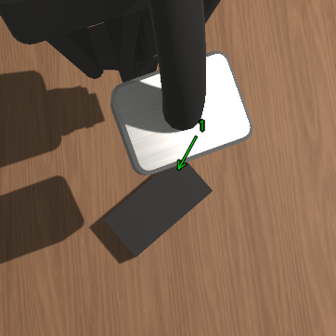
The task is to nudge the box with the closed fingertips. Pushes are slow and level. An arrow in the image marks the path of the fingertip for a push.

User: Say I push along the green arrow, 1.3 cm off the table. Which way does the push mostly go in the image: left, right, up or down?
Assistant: down

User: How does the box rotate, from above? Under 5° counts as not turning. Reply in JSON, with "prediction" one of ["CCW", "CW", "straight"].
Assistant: {"prediction": "straight"}
